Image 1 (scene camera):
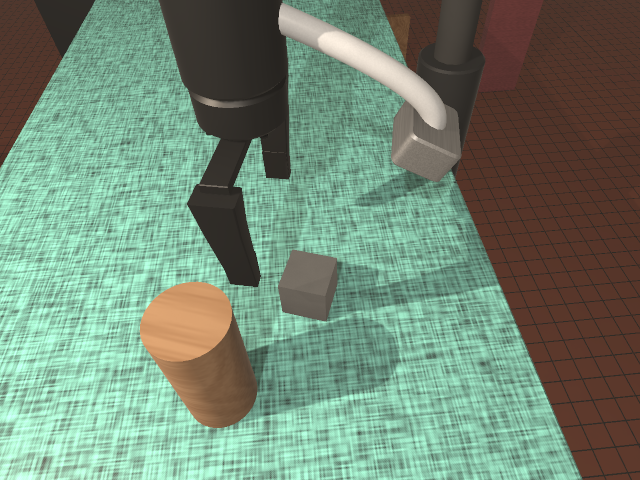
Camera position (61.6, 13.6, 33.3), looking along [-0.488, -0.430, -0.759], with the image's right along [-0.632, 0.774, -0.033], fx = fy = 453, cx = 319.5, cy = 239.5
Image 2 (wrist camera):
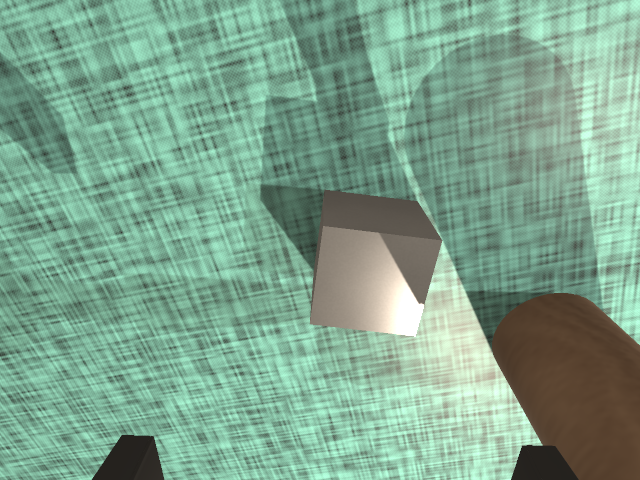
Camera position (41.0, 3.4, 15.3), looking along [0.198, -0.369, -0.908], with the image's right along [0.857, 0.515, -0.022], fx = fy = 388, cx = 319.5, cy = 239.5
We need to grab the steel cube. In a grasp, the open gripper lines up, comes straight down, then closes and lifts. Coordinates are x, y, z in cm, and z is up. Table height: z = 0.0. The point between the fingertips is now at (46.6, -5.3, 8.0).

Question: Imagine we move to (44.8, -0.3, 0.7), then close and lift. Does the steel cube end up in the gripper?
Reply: Yes.
